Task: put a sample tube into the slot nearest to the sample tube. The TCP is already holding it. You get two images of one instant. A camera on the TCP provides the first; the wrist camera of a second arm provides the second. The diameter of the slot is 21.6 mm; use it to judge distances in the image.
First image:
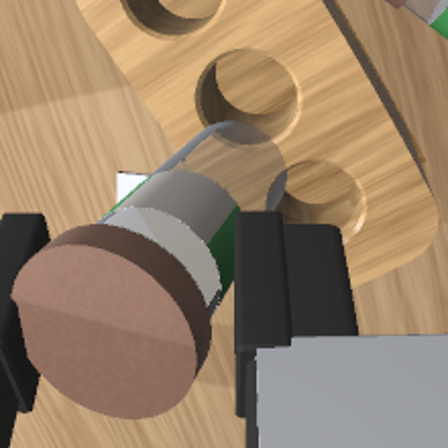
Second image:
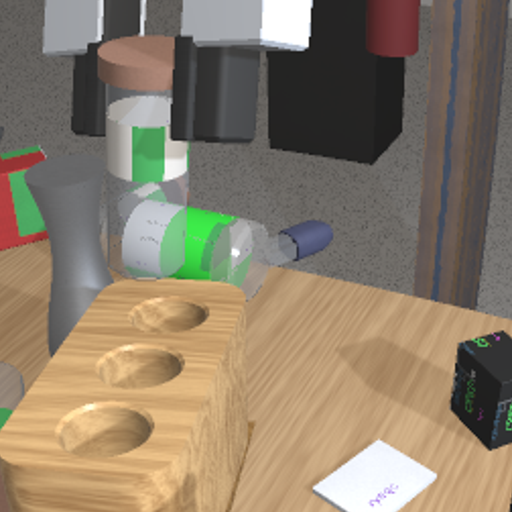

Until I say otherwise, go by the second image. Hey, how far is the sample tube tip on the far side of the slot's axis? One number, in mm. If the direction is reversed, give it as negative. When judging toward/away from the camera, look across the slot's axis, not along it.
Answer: 3.8
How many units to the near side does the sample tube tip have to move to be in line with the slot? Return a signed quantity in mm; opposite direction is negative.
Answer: 3.8
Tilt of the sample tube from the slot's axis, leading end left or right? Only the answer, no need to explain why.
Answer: Left
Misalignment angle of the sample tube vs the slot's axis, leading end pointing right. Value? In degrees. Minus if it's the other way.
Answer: -4
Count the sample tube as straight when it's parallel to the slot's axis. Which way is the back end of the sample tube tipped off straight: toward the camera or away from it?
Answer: The back end is tipped toward the camera.
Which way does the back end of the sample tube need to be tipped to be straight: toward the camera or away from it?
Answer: The back end needs to be tipped away from the camera.
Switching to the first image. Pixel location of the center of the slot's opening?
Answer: [248, 100]
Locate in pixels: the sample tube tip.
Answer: [236, 170]
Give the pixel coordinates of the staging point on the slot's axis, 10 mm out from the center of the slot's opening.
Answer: [243, 114]
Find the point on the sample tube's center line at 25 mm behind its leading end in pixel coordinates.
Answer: [190, 226]
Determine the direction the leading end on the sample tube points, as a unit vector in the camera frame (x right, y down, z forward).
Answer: [0.28, -0.44, 0.85]
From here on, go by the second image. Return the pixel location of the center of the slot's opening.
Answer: [139, 365]
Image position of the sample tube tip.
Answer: [146, 262]
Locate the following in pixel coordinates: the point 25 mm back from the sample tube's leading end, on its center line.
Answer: [147, 172]
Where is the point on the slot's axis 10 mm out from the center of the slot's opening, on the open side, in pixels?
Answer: [136, 331]
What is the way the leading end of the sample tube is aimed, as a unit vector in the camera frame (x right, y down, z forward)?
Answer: [-0.08, 0.71, 0.70]
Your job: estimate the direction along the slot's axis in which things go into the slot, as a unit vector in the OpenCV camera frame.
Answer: [0.01, 0.80, 0.59]
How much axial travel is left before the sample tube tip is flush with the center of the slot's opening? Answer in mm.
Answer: 27.3 mm
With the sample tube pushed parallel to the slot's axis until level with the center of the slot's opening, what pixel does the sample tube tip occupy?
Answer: [153, 356]
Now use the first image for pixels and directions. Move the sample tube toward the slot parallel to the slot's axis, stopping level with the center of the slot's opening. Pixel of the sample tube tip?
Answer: [250, 123]
